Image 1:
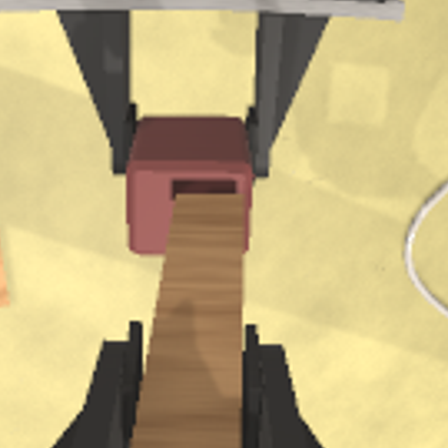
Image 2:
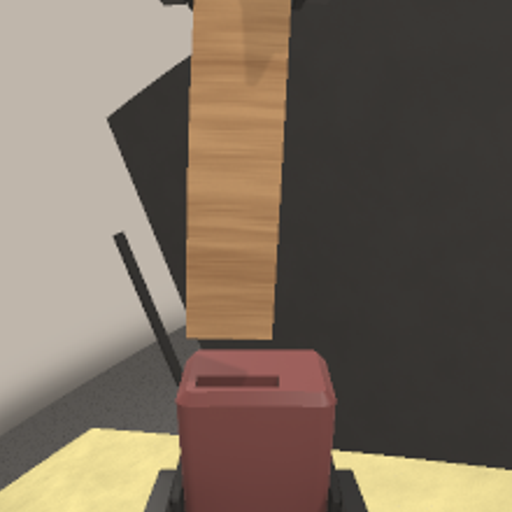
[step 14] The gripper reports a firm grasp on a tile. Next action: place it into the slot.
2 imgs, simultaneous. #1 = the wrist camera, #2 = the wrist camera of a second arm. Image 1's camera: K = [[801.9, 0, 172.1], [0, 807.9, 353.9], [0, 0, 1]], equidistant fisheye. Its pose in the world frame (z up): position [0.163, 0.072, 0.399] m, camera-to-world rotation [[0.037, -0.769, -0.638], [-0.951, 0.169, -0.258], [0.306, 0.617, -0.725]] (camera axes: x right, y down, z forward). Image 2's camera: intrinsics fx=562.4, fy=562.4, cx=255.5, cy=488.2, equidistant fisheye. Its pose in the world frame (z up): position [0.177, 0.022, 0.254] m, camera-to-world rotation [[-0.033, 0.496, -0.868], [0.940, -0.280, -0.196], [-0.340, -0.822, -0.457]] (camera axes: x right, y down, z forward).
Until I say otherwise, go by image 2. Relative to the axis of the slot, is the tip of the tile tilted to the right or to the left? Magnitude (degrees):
left, 3°
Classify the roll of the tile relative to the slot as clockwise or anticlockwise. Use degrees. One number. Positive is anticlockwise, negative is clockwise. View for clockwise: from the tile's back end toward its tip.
2
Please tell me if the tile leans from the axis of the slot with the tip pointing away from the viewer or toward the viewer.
toward
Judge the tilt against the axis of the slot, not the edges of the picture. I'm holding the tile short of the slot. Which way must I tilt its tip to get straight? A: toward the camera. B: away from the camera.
B
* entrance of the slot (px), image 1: x=204, y=189
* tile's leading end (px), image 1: x=210, y=203
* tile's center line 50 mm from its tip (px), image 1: x=200, y=308
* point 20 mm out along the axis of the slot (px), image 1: x=204, y=220
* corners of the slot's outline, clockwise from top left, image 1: x=170, y=178, x=238, y=179, x=237, y=201, x=170, y=199
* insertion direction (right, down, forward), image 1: [0.04, -0.56, 0.83]
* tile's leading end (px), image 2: x=229, y=335
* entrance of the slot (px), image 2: x=237, y=381
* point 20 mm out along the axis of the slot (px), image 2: x=236, y=293
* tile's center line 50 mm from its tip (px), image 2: x=237, y=92
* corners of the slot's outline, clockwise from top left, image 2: x=197, y=375, x=278, y=375, x=279, y=387, x=194, y=387
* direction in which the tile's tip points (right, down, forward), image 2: [-0.04, 0.83, 0.55]
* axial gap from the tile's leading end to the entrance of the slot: 11.1 mm
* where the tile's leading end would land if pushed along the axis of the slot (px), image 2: x=230, y=383
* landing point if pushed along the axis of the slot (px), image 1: x=209, y=186
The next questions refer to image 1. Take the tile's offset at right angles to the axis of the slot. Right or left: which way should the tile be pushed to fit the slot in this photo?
It should be pushed to the left.
